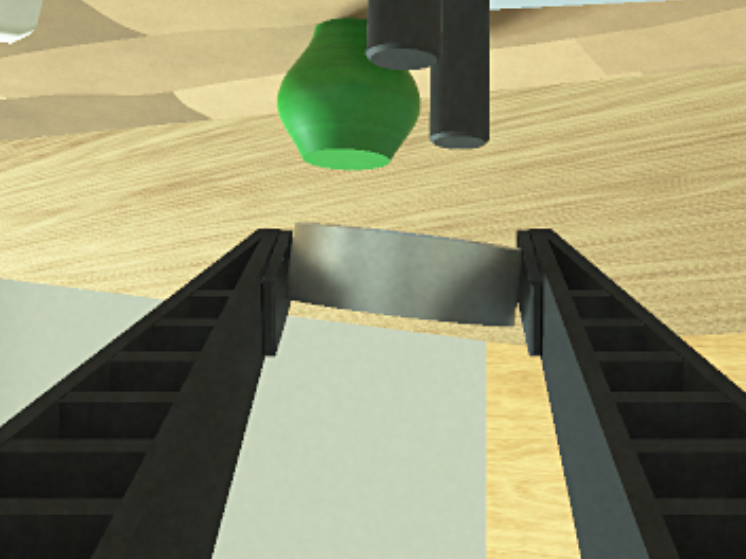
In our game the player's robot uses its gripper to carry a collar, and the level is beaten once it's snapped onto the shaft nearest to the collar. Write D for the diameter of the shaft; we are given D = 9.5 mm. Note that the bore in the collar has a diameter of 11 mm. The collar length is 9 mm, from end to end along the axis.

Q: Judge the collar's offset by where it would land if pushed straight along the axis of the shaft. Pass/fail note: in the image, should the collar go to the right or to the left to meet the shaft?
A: To the left
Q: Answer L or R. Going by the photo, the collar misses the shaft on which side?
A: R
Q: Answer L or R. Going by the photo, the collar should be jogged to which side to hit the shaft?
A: L
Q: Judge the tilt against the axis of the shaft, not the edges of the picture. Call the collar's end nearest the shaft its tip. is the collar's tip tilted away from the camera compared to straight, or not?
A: no
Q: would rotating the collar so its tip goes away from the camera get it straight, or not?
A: yes
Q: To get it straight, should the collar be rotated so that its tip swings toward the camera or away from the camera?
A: Away from the camera
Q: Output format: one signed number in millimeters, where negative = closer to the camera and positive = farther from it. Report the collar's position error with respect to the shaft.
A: 3.7
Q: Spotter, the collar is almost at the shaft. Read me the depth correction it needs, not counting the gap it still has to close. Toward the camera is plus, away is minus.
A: +3.7 mm
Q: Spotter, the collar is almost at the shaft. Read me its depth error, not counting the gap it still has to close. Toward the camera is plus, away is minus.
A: -3.7 mm
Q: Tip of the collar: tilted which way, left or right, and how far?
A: 5° to the right
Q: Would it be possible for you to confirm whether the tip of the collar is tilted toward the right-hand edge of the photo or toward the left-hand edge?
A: It is tilted toward the right-hand edge.
